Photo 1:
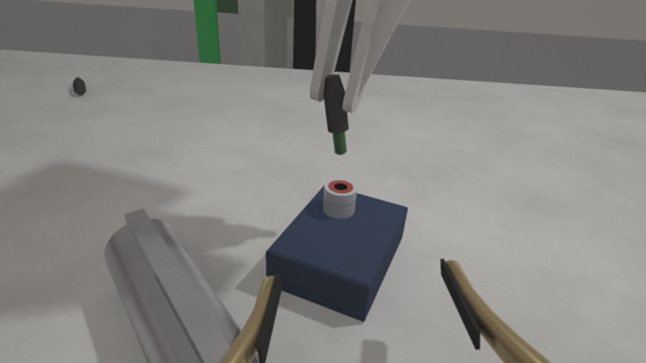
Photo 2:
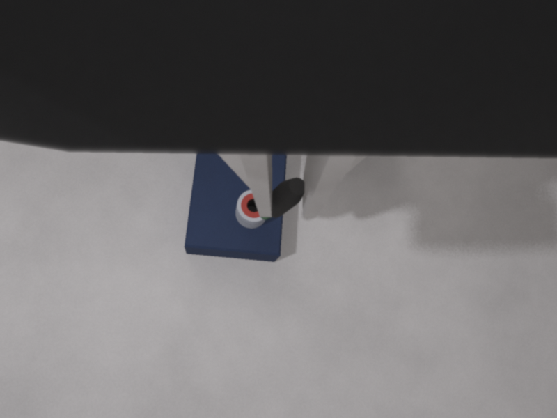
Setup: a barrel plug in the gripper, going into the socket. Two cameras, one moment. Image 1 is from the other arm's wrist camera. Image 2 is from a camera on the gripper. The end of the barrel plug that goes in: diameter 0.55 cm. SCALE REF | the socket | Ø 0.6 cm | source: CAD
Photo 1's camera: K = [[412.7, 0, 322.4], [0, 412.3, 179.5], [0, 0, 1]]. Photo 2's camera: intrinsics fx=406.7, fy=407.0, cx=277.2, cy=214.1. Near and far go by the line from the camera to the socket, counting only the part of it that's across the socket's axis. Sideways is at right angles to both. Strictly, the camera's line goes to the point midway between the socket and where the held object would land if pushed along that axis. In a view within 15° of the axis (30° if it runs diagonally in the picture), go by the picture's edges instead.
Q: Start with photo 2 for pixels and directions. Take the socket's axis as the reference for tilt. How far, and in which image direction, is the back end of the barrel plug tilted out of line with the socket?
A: 10° to the right

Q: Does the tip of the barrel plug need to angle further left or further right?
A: Further right

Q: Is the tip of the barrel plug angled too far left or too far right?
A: Too far left

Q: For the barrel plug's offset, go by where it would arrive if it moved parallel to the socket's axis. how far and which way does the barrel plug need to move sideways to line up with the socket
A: 5.4 mm left

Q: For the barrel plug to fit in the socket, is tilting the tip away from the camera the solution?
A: Yes

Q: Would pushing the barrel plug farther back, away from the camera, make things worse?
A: No

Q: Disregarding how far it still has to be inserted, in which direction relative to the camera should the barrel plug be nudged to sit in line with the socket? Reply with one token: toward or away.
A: away
